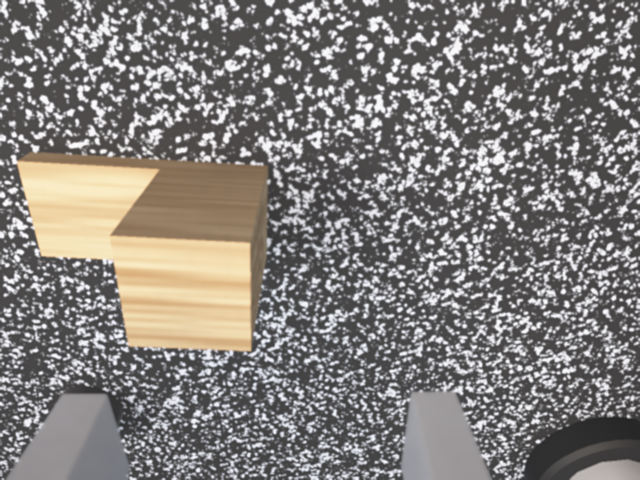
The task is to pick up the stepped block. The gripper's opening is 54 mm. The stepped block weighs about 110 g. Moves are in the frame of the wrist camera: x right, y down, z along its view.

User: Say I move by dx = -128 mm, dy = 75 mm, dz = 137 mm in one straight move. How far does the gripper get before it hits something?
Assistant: All the way

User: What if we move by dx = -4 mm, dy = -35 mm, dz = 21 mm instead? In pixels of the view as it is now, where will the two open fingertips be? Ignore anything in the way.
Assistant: (139, 247) and (371, 246)

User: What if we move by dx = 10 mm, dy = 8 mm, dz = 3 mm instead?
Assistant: (175, 470) and (454, 467)

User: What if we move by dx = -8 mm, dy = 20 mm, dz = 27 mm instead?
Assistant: (132, 470) and (353, 468)

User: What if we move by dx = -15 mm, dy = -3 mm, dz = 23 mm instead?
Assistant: (98, 382) and (327, 381)

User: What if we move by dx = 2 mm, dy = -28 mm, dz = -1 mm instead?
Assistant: (126, 283) and (414, 281)
